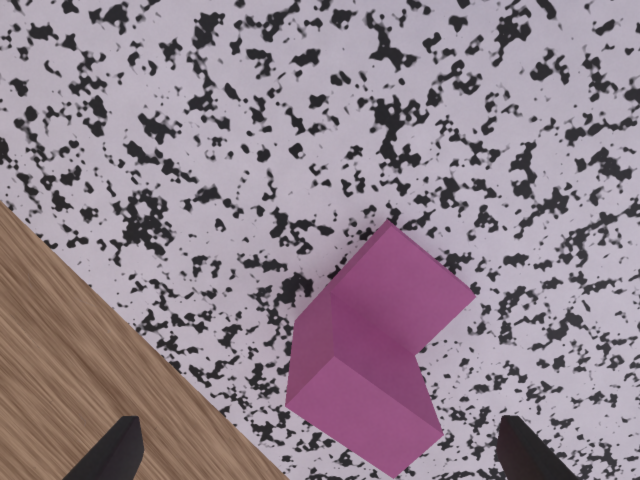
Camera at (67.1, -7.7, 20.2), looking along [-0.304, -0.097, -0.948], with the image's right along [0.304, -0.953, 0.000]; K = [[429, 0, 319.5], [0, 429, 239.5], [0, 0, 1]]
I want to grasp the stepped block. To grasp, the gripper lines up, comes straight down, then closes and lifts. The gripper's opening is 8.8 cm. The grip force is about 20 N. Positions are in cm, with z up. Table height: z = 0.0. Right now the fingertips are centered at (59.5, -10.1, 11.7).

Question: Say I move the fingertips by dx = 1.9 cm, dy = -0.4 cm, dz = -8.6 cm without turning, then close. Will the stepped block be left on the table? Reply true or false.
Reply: true

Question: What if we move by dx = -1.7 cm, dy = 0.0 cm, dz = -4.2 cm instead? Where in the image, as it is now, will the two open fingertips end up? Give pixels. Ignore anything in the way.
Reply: (180, 381) and (431, 381)
